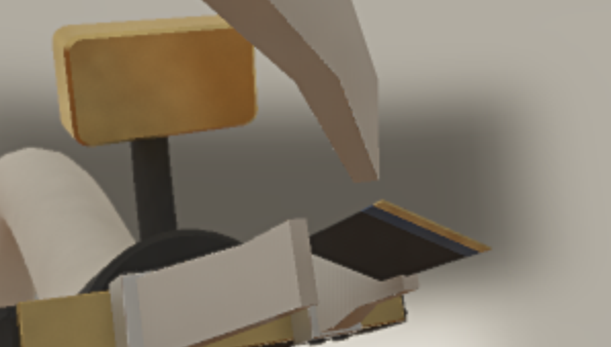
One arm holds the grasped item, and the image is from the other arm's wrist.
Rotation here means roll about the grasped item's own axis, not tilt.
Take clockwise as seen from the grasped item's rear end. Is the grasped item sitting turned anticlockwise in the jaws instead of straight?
Yes
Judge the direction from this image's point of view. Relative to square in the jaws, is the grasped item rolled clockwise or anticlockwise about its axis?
Clockwise
